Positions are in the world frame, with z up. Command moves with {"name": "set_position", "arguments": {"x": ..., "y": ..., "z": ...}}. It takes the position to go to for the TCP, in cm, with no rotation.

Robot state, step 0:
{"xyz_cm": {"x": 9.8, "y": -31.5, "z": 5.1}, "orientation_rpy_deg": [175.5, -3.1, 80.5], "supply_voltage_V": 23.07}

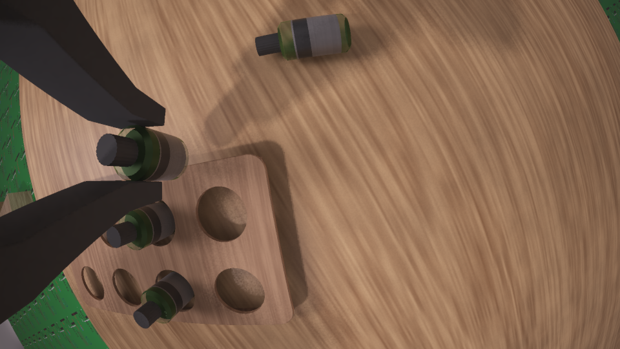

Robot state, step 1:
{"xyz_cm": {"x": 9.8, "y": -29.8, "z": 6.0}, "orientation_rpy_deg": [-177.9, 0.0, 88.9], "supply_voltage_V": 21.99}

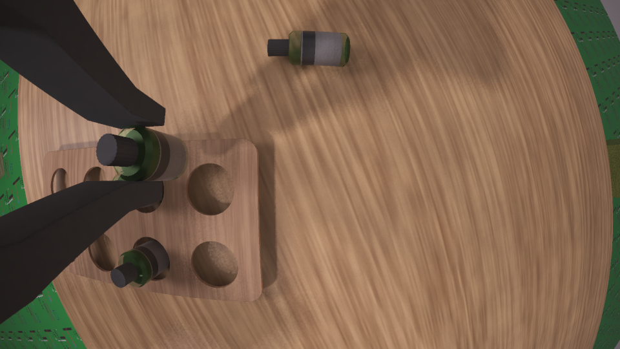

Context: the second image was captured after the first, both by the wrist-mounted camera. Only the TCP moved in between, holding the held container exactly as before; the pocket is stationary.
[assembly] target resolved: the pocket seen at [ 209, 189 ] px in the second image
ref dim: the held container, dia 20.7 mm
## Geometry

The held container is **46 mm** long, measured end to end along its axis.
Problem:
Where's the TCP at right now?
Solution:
{"x": 9.8, "y": -29.8, "z": 6.0}
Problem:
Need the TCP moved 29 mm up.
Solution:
{"name": "set_position", "arguments": {"x": 9.8, "y": -29.8, "z": 8.9}}
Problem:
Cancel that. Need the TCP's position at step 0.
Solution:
{"x": 9.8, "y": -31.5, "z": 5.1}
